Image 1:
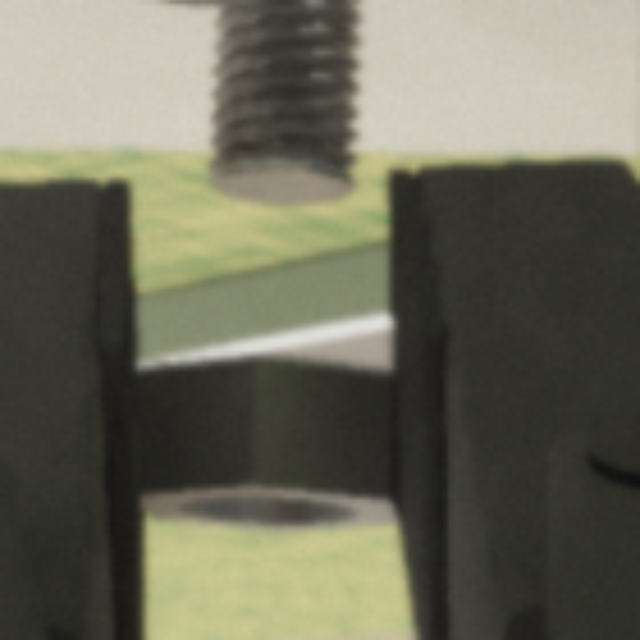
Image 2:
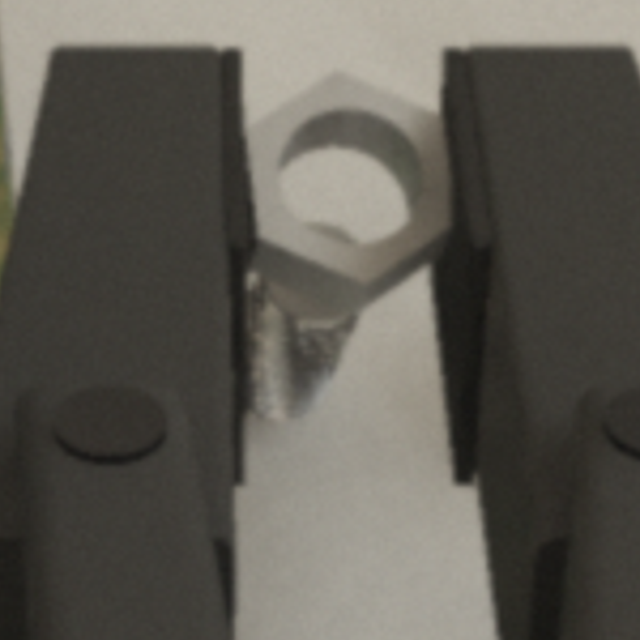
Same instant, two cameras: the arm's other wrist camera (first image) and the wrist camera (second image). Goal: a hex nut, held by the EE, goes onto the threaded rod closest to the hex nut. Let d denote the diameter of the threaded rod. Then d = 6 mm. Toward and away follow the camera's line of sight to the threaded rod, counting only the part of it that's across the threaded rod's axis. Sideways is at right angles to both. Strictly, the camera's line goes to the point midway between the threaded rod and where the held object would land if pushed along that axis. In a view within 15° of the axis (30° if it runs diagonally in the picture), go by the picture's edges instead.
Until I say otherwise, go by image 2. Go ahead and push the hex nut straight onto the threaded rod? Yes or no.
Yes. It's lined up and straight, so push it straight on.
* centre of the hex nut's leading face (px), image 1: (272, 378)
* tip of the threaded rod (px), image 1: (282, 188)
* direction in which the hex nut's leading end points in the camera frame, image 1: [0.03, -0.97, 0.23]
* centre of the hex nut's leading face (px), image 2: (337, 213)
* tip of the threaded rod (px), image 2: (316, 272)
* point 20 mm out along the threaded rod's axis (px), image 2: (372, 123)
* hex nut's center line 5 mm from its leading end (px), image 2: (351, 176)
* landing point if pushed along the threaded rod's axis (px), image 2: (318, 264)
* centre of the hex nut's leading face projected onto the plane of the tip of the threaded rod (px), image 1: (280, 191)
